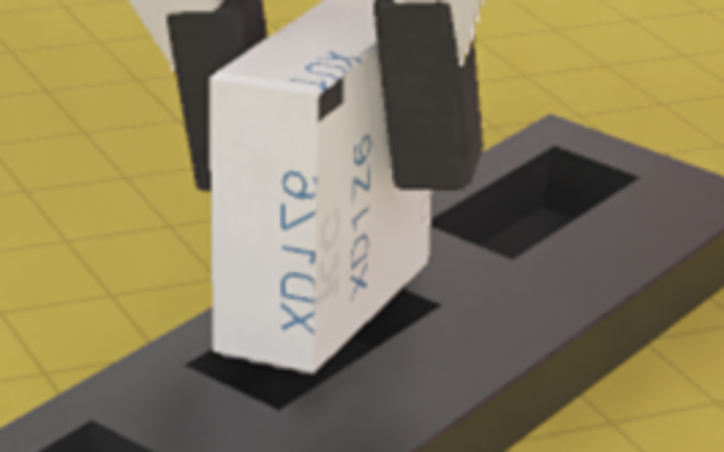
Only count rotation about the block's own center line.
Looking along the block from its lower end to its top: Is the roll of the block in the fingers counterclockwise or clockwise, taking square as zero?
Counterclockwise
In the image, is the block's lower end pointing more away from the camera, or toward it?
Away
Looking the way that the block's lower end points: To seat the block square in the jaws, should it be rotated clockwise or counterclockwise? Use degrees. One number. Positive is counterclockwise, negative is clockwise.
11
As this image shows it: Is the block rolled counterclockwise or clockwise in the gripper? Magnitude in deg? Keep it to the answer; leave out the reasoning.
11° clockwise
